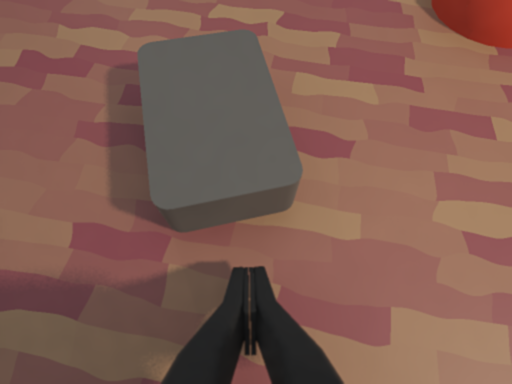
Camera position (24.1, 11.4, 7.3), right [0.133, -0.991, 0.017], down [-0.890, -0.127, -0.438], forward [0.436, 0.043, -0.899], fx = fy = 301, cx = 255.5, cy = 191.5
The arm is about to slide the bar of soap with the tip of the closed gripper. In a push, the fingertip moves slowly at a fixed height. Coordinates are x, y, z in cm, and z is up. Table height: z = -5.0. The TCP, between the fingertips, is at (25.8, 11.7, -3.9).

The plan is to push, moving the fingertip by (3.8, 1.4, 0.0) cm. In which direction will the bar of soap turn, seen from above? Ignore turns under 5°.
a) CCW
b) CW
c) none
c

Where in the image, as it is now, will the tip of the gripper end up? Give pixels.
(228, 185)

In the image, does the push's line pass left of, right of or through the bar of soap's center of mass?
Through it

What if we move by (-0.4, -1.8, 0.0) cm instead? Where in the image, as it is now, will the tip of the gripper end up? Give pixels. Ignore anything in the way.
(299, 303)

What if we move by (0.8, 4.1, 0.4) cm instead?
(140, 244)

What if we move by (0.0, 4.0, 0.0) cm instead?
(140, 268)

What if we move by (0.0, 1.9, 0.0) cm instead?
(196, 276)
